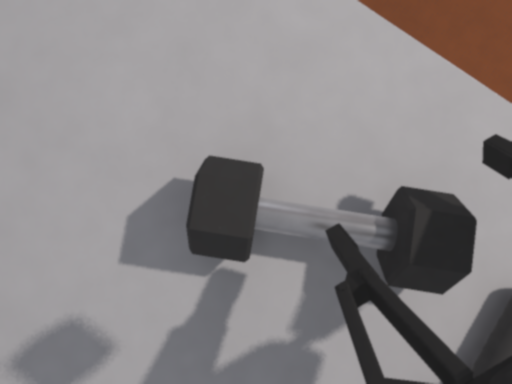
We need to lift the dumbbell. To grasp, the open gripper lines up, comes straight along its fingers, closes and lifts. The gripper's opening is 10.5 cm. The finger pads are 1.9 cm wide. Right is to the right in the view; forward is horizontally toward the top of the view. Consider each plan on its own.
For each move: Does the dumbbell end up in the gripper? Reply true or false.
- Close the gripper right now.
false
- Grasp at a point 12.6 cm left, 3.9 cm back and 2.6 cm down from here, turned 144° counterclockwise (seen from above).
false
